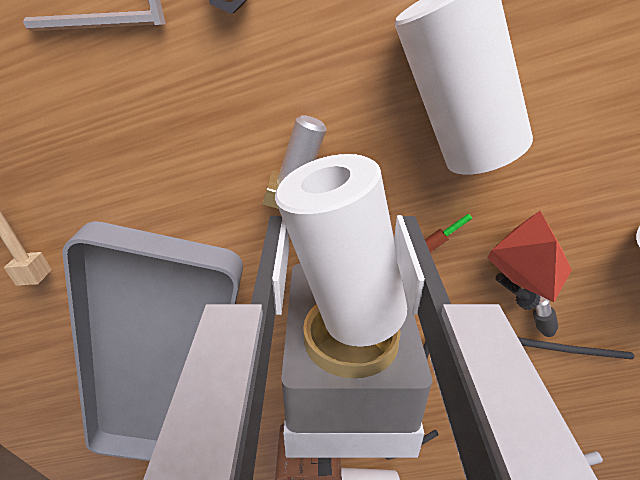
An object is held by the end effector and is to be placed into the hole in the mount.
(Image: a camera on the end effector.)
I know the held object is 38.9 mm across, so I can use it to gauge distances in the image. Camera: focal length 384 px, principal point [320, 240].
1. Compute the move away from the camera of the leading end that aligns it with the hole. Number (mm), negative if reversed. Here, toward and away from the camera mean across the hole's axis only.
2.4

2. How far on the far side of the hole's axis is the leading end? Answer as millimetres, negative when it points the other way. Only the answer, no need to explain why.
-2.4

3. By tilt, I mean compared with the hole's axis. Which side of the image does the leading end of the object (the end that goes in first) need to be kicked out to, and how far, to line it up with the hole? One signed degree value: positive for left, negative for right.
14.6°

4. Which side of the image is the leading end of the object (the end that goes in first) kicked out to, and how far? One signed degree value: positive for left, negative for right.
-14.6°

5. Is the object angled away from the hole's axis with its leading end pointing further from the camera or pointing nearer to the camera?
further

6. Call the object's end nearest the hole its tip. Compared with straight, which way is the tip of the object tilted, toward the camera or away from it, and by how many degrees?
Away from the camera, 5.9°

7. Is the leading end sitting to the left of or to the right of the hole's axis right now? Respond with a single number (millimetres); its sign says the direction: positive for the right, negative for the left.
5.6

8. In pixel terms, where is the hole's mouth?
[351, 326]

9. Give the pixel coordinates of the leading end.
[364, 311]

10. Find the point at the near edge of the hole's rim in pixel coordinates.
[348, 359]

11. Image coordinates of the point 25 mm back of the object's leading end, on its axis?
[353, 272]

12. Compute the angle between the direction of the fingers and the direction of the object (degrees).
86.5

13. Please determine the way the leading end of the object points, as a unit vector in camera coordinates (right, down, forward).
[0.26, 0.77, 0.58]

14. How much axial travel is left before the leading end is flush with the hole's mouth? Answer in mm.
13.4 mm

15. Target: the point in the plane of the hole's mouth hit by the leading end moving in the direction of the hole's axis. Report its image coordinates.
[362, 331]

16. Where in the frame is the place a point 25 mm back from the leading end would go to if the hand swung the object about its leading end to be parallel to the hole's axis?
[368, 268]

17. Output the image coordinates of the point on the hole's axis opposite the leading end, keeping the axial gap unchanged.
[352, 306]

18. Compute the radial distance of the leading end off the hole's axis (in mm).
6.1
